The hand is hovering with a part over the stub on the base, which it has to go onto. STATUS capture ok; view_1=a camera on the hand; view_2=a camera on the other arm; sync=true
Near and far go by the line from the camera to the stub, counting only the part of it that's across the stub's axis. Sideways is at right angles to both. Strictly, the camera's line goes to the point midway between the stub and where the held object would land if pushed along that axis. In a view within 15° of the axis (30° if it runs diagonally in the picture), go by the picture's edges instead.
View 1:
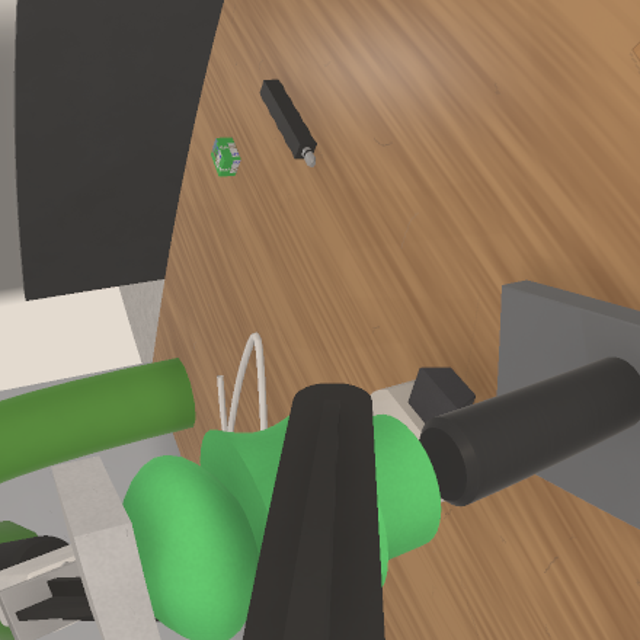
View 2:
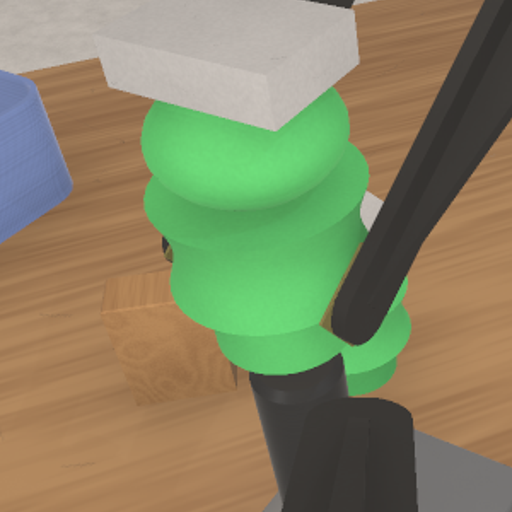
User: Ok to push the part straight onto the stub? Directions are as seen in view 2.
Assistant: Yes. It's lined up and straight, so push it straight on.
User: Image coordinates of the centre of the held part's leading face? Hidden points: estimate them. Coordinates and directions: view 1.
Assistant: (398, 480)
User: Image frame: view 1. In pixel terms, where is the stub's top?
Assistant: (441, 464)
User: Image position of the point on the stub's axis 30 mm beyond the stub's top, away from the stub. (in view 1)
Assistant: (326, 506)
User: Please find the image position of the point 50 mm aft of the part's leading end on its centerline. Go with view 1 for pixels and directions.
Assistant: (180, 552)
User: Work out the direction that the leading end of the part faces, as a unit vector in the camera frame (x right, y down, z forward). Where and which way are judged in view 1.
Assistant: [0.82, -0.15, 0.55]
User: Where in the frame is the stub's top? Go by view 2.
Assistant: (295, 362)
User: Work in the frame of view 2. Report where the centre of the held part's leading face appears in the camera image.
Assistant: (287, 325)
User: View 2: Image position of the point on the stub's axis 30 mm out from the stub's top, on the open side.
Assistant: (274, 260)
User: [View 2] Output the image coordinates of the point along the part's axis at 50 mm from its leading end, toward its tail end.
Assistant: (245, 124)
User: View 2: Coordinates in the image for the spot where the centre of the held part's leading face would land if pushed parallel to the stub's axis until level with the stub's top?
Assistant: (295, 362)
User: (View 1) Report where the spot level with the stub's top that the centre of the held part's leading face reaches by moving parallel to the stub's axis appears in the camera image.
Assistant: (440, 464)
